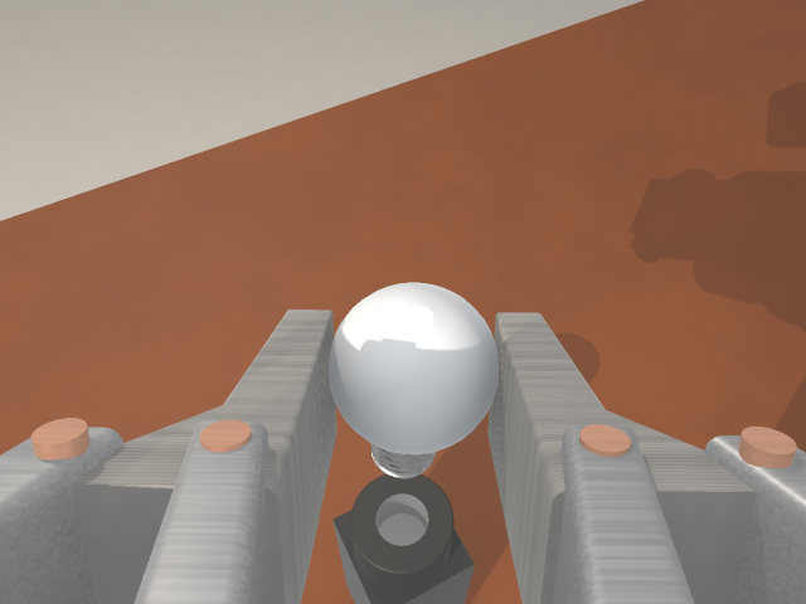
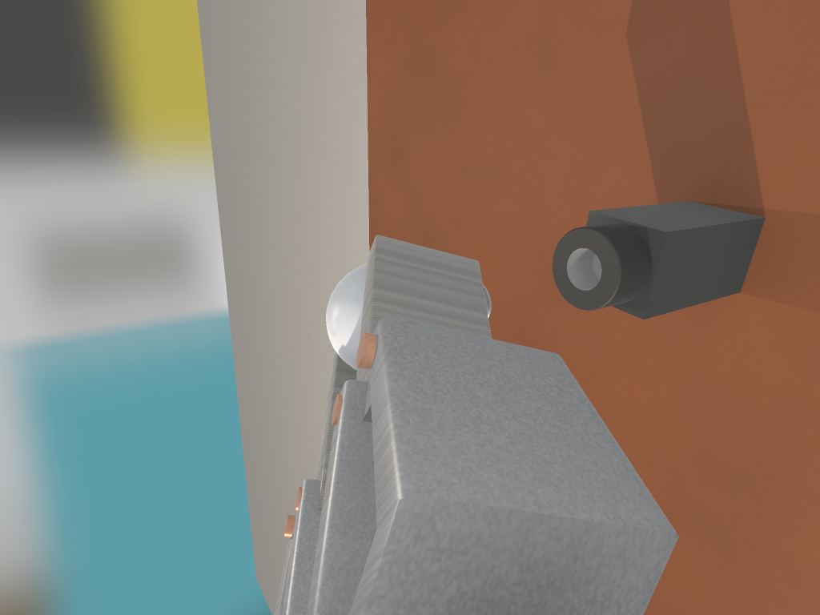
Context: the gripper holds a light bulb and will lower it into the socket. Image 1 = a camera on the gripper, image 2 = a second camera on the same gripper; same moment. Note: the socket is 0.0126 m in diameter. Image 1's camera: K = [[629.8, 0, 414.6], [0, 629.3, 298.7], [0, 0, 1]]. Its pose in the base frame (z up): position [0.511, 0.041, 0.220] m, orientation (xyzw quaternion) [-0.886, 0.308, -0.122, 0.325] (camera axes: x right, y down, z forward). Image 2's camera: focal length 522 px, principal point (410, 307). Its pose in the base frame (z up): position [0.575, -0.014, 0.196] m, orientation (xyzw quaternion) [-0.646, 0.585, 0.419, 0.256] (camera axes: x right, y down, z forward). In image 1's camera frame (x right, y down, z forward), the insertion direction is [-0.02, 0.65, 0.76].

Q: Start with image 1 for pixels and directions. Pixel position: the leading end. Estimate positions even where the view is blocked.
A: (403, 449)

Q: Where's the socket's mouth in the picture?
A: (402, 519)

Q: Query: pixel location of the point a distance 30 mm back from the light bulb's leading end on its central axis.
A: (415, 355)

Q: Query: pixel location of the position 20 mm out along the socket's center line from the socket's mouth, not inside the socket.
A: (402, 483)

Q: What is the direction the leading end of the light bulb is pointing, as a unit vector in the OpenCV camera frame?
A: [-0.07, 0.64, 0.77]

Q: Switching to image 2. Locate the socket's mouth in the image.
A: (583, 269)

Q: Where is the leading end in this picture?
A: (475, 302)

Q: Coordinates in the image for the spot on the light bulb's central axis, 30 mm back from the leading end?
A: (372, 320)

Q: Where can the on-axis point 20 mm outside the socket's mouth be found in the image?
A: (535, 278)

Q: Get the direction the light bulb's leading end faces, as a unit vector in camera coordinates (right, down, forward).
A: [0.81, -0.13, 0.57]

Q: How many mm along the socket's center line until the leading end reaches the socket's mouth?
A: 44 mm

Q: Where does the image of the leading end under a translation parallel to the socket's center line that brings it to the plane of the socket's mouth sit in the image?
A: (593, 279)

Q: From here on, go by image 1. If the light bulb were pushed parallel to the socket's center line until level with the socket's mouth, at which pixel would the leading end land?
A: (402, 537)

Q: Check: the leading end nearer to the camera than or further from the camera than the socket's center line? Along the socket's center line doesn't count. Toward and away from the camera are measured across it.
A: nearer

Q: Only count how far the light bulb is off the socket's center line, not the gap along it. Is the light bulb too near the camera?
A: Yes

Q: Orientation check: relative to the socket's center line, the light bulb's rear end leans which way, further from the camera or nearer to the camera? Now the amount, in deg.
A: nearer, 1.0 degrees

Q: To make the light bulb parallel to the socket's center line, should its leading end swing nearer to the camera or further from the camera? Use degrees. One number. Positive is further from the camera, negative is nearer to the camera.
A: -1.0

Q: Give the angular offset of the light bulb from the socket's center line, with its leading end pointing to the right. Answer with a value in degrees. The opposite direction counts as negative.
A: -3.3

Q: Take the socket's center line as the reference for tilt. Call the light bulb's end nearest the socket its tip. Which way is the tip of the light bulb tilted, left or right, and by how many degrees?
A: Left, 3.3 degrees
